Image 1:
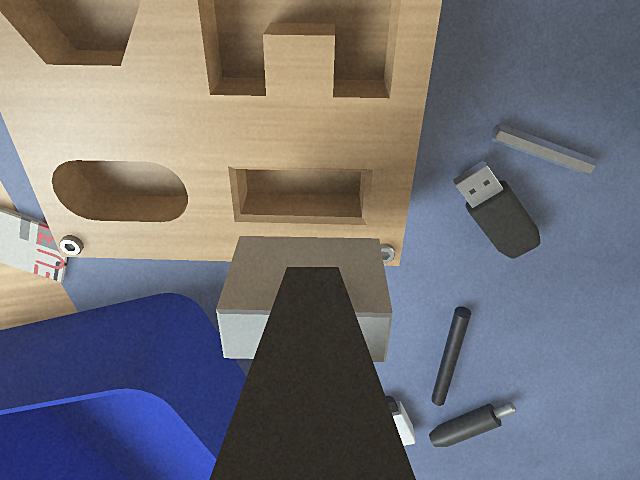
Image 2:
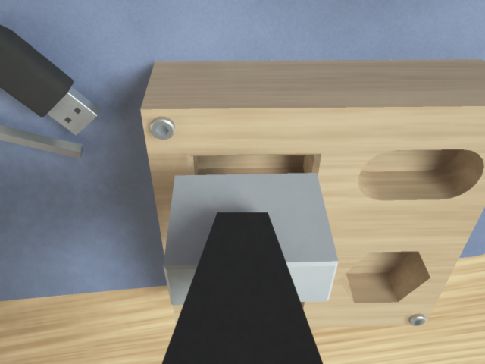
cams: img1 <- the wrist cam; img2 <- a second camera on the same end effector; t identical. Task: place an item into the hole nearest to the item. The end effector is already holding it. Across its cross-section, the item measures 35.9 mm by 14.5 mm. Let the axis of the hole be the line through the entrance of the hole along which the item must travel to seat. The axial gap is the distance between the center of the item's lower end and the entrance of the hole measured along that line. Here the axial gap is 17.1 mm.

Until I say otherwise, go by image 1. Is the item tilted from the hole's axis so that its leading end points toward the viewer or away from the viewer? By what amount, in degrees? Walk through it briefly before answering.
If it were straight, the item would be seen about 39° from end-on
It's seen about 36° from end-on
Its rear end leans 39 - 36 = 3° toward the viewer, so its leading end points away from the viewer
Answer: 3° away

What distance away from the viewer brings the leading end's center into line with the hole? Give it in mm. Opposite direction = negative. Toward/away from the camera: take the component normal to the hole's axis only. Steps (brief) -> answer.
Image 1: leading end at [309, 258], hole at [300, 196]
Image 2: leading end at [245, 193], hole at [253, 178]
Let g be the gap along the axis, d the offset away from image 1's camera, and s the offset to the right in image 1
s ≈ 3.9 mm
In image 1 it looks 16.1 mm out along the axis: 0.51 g + 0.86 d - 0.03 s = 16.1
In image 2 it looks 3.7 mm out along the axis: 0.63 g - 0.77 d - 0.13 s = 3.7
Solving: g = 17.2 mm, d = 8.6 mm
Answer: -8.6

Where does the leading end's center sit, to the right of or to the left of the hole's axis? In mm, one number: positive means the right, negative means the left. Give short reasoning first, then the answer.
Leading end at [309, 258], hole at [300, 196]
Gap along the axis ≈ 17.1 mm
Pushed straight in, it lands at [311, 222]
Its miss has a component of 13.1 px to the right
Scale that way ≈ 3.4 px/mm
Offset = 13.1 / 3.4 = 3.9 mm
Answer: 3.9

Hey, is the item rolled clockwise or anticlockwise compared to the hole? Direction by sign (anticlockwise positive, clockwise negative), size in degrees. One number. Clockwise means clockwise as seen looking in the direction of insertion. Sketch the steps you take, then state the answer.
Across its leading end, its midline runs from [244, 257] to [374, 259]
Matched to the hole, that would run from [244, 256] to [374, 260]
So it's rolled about 0°
Answer: 0
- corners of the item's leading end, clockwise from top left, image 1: [242, 236], [376, 239], [372, 279], [246, 276]
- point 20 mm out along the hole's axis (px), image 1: [296, 237]
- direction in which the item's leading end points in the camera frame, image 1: [0.03, -0.54, 0.84]
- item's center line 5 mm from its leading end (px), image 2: [246, 206]
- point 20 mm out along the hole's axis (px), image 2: [257, 224]
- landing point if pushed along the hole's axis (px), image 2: [243, 155]

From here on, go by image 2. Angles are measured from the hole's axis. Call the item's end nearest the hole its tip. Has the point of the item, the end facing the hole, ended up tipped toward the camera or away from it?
Toward the camera

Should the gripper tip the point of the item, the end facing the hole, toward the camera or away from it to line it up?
Away from it
